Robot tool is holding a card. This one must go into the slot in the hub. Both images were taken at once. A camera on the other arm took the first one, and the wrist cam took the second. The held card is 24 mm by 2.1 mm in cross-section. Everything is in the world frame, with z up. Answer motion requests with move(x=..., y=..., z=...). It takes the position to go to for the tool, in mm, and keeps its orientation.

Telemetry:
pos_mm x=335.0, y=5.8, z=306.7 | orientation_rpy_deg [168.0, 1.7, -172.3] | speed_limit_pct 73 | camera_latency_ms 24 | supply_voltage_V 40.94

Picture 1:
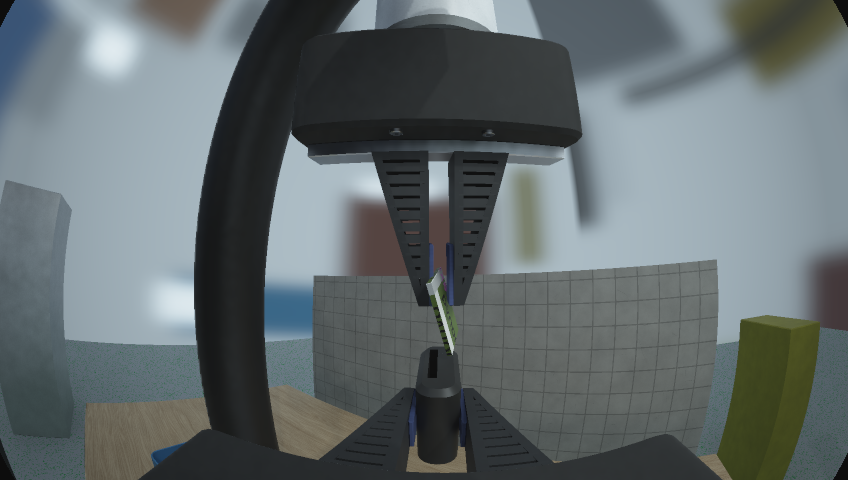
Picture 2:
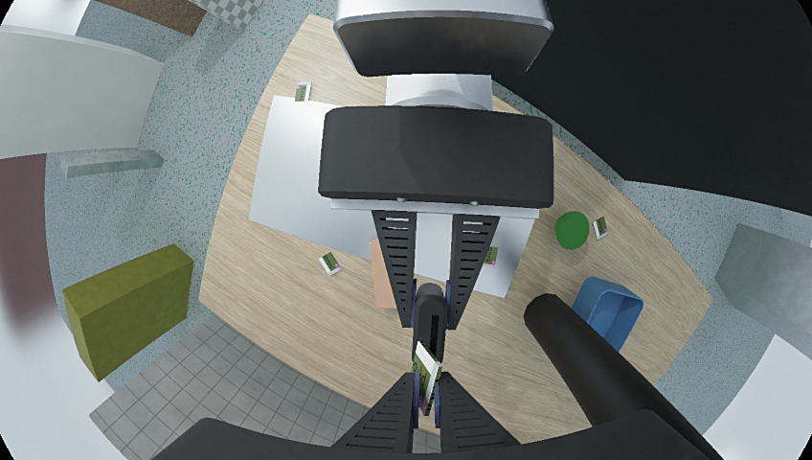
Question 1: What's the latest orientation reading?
[168.0, 1.7, -172.3]
